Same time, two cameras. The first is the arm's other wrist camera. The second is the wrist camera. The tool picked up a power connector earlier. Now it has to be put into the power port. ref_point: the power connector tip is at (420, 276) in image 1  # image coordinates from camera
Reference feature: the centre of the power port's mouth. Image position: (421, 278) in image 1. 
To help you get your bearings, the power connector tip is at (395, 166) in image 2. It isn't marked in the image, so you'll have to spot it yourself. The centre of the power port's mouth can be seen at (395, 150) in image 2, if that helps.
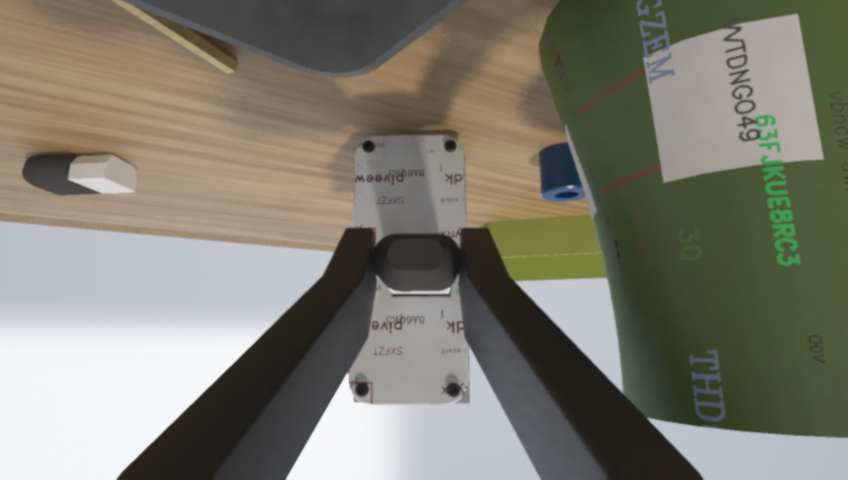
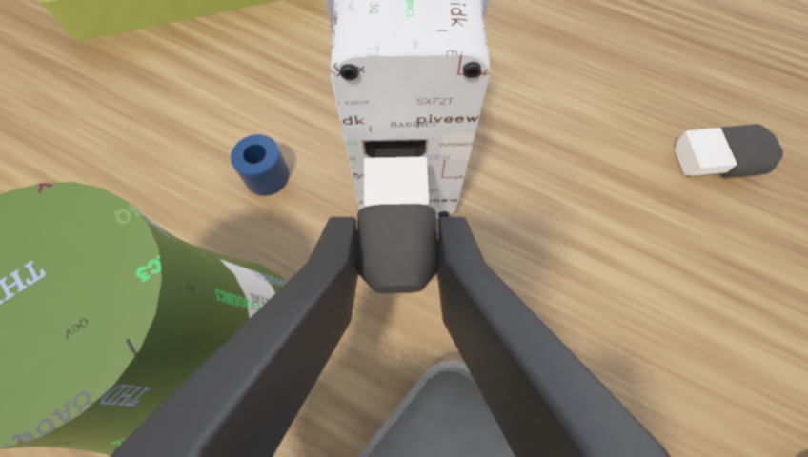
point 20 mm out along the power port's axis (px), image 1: (419, 270)
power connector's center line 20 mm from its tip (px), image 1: (418, 268)
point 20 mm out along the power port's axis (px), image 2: (396, 202)
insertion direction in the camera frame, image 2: [-0.02, -0.92, 0.39]
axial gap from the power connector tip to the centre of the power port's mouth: 6.5 mm
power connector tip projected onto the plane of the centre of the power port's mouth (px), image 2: (395, 150)
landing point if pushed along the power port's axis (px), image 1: (421, 279)
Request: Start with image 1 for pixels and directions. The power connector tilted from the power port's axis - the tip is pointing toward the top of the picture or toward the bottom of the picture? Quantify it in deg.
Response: down, 0.2 deg
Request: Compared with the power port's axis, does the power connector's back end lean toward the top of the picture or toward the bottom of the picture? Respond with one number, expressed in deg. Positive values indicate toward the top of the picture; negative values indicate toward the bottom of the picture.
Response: 0.2
